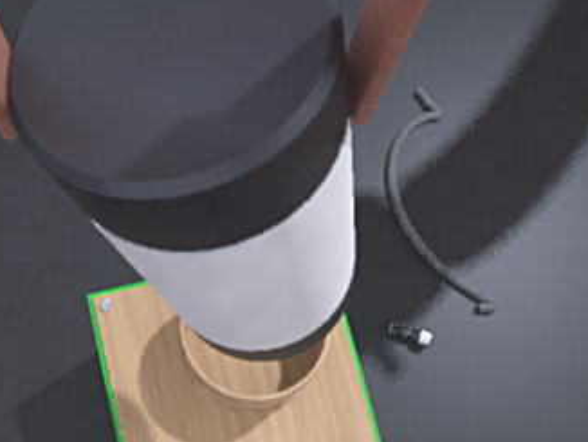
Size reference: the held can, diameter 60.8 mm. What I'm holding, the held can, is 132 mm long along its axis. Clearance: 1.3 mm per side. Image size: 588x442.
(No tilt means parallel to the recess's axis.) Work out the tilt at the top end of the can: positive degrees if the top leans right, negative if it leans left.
-11.0°
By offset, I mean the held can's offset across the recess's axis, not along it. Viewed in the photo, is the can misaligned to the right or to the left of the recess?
Left
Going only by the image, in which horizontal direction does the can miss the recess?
Leftward
